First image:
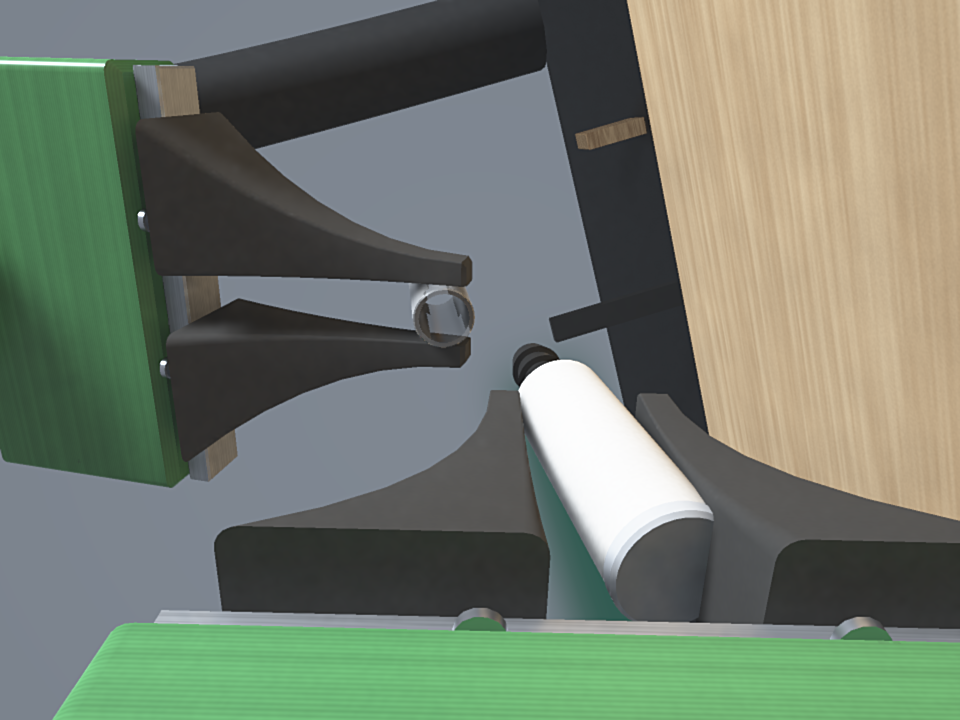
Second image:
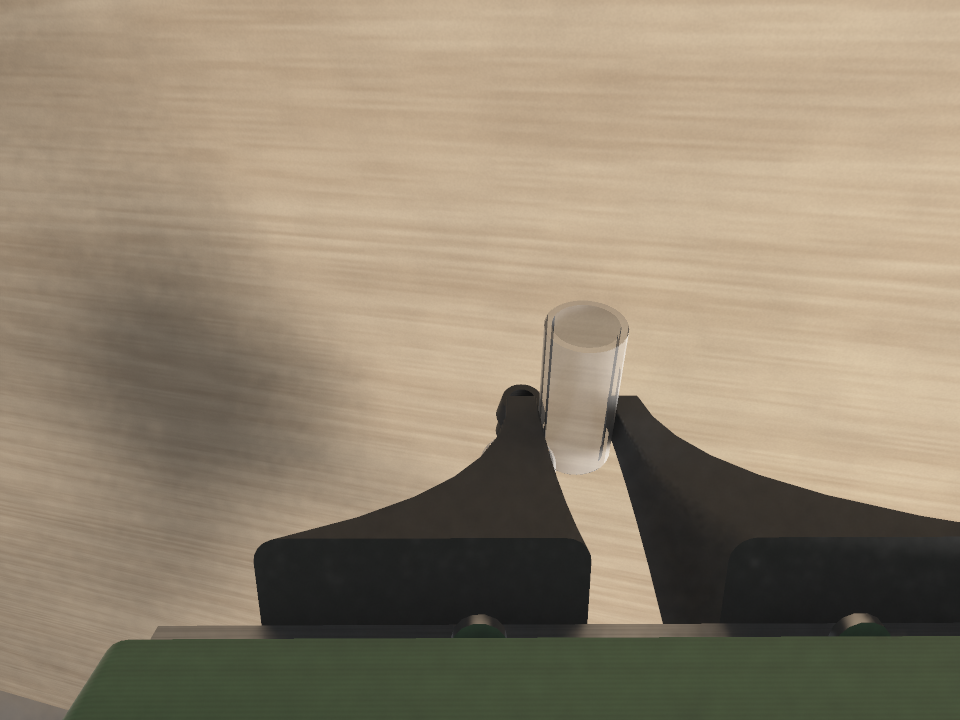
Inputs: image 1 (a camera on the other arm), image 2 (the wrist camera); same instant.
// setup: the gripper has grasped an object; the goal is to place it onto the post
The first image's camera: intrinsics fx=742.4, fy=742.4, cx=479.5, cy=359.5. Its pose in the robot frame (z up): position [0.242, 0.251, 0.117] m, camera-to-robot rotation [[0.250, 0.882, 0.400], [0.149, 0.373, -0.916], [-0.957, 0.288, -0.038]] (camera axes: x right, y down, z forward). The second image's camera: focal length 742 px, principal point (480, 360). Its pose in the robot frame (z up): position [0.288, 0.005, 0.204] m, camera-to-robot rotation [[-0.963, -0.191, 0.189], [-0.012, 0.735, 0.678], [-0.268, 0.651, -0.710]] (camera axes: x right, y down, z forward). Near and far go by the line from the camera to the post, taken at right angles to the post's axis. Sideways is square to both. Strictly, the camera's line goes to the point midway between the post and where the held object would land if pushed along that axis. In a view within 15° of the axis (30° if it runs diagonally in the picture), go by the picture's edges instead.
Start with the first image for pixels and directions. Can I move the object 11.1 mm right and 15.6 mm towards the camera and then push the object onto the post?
No. That move goes the wrong way. Tilt the object's rear end 3.2° left and 2.2° towards the camera, pivoting on its leading end. Shift the object 11.1 mm right and 15.6 mm away from the camera. Then slide it straight on.
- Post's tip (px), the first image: (530, 360)
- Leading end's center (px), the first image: (444, 318)
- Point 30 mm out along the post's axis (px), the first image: (500, 316)
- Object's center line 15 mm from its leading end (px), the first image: (439, 298)
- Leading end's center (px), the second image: (572, 447)
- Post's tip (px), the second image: (521, 398)
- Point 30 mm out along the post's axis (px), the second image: (529, 281)
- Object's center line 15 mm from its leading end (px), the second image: (579, 385)
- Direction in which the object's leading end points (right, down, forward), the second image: [0.00, 0.75, 0.66]
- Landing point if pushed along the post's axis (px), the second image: (569, 468)
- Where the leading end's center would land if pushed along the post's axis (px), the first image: (448, 328)
